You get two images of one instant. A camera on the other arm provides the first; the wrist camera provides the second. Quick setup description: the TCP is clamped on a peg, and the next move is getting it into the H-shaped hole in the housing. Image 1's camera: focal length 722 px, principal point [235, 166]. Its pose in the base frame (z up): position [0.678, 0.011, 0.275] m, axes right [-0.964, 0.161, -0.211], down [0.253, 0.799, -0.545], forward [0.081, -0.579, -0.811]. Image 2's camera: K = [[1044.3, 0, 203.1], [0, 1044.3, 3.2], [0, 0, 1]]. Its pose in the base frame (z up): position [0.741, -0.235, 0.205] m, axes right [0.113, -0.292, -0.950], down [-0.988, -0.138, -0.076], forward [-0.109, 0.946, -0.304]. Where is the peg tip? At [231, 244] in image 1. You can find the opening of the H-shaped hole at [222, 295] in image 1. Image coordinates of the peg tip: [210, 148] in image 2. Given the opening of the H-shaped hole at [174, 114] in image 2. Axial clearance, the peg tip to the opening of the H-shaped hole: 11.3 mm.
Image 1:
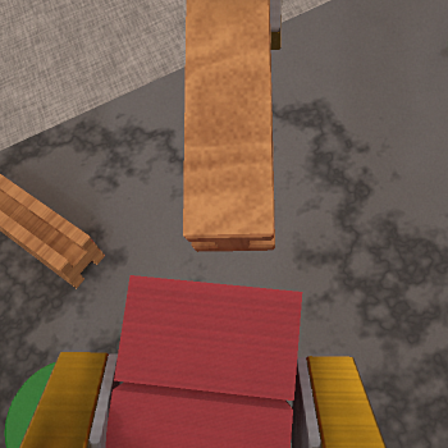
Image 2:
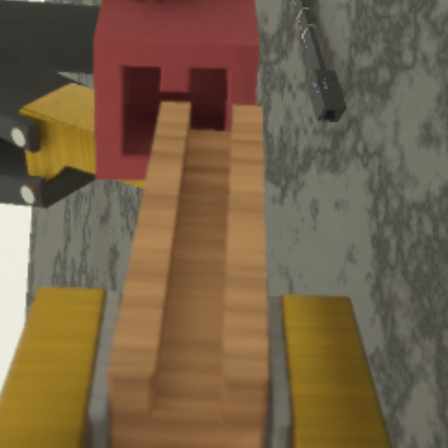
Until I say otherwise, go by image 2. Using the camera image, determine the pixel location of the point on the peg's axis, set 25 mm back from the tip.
[204, 220]

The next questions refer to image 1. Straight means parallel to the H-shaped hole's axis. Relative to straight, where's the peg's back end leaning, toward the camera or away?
It's leaning toward the camera.

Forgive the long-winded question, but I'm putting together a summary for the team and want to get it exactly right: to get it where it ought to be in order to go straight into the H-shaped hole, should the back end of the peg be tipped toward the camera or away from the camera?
Away

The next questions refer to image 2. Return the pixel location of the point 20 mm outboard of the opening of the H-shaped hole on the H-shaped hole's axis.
[170, 175]

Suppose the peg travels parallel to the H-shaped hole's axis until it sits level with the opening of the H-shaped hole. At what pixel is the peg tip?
[210, 115]

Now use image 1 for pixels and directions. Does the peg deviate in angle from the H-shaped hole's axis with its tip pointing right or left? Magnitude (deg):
7° right

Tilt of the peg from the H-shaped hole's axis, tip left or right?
right

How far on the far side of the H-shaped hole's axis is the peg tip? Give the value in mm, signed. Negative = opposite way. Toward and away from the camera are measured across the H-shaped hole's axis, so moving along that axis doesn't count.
7

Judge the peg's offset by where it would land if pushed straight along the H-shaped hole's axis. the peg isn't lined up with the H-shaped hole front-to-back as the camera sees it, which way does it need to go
forward, toward the camera

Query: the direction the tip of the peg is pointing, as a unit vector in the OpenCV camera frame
[0.01, 0.96, -0.27]

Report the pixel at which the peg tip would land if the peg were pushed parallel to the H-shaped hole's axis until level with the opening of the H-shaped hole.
[225, 299]

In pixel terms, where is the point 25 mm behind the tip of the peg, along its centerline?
[230, 129]

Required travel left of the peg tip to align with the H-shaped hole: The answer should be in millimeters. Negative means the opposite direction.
1

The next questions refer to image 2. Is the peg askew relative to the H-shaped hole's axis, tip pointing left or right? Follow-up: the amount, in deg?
2° right

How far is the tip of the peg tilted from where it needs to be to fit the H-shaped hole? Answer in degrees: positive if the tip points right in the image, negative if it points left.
+2°
